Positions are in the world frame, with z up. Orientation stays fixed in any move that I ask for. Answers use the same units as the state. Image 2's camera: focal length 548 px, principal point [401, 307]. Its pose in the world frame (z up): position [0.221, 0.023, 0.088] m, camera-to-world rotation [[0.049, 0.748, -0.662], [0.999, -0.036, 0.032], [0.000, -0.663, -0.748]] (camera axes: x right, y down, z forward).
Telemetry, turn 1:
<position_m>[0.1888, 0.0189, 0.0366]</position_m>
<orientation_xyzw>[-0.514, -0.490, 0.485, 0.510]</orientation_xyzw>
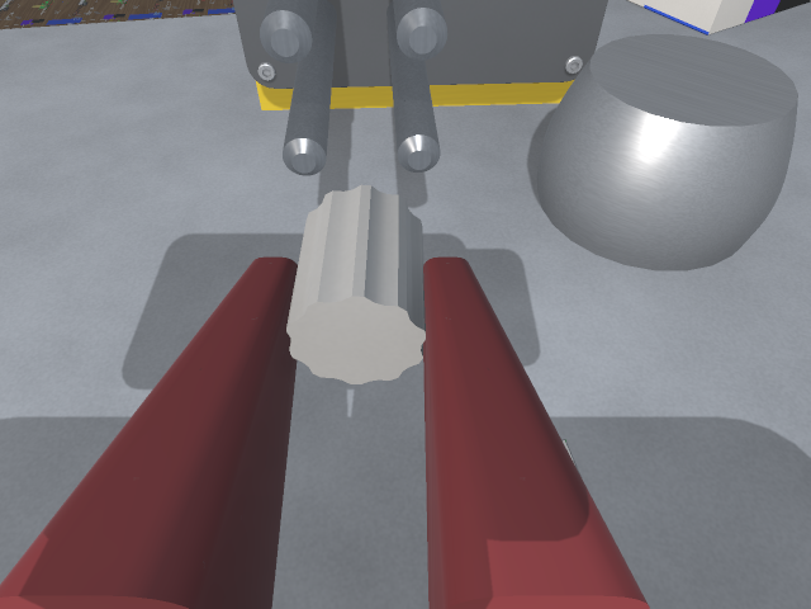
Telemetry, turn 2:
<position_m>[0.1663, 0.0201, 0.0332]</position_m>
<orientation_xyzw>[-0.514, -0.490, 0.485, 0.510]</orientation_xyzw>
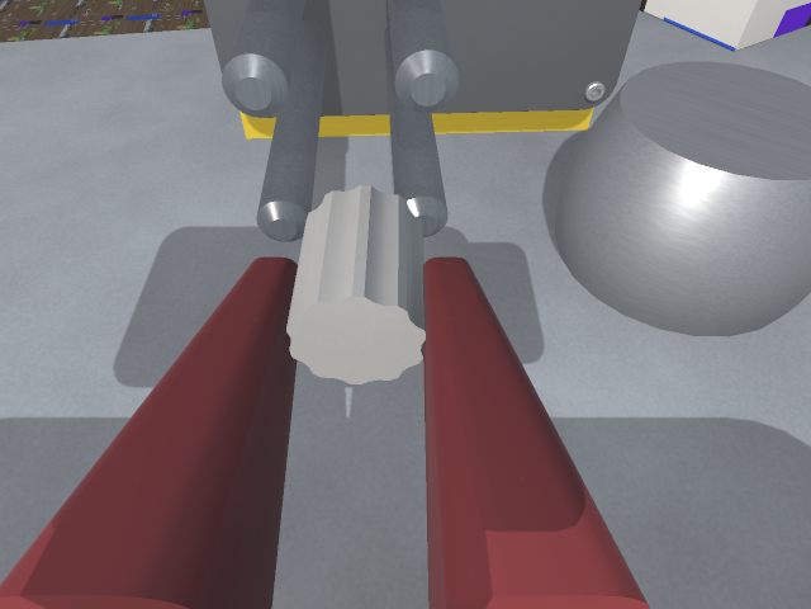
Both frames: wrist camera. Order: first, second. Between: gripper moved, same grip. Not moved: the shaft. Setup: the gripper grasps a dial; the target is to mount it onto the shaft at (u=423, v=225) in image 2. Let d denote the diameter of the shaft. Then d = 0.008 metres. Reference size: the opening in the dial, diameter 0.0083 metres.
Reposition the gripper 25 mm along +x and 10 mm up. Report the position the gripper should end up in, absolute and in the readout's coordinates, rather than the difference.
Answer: [0.1913, 0.0201, 0.0432]
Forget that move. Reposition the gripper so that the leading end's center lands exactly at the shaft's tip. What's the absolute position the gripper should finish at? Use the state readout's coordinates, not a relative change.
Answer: [0.1653, 0.0290, 0.0335]
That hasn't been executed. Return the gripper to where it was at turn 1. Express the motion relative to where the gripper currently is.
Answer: [0.0225, -0.0012, 0.0034]
